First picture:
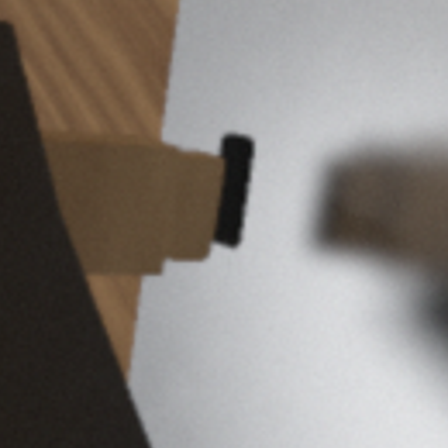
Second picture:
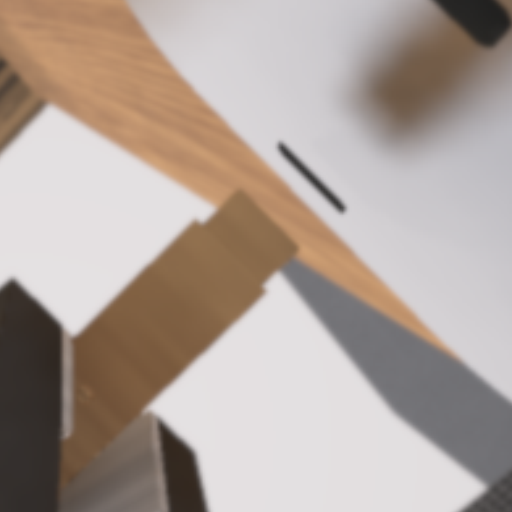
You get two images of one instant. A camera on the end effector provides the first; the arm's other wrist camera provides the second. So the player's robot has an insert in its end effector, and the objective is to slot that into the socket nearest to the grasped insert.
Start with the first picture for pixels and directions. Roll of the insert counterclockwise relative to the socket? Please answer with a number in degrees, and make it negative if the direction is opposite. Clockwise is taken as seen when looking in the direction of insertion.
-2

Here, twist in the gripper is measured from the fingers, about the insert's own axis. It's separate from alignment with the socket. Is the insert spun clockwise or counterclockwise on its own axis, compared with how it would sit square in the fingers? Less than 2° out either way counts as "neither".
counterclockwise

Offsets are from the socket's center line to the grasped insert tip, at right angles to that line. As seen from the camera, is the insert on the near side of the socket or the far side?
near

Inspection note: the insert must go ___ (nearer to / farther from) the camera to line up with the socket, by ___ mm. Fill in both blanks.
Farther from, 5.4 mm

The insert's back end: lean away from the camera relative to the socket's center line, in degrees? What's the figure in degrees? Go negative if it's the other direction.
6

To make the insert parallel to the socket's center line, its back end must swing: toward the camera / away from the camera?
toward
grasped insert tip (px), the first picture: [206, 206]
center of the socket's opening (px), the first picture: [231, 190]
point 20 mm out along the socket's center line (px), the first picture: [65, 187]
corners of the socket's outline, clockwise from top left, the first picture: [222, 130], [257, 137], [240, 252], [206, 241]
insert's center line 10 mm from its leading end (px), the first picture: [113, 203]
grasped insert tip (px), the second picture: [270, 218]
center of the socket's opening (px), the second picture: [311, 178]
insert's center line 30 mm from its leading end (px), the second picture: [91, 391]
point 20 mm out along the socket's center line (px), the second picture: [189, 292]
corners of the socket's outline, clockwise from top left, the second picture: [279, 138], [348, 208], [341, 215], [276, 149]
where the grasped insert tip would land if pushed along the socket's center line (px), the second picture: [320, 171]
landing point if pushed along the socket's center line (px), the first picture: [268, 207]

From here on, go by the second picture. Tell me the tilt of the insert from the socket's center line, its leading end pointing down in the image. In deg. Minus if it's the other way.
-1

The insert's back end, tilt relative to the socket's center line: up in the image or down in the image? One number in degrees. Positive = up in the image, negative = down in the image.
-1
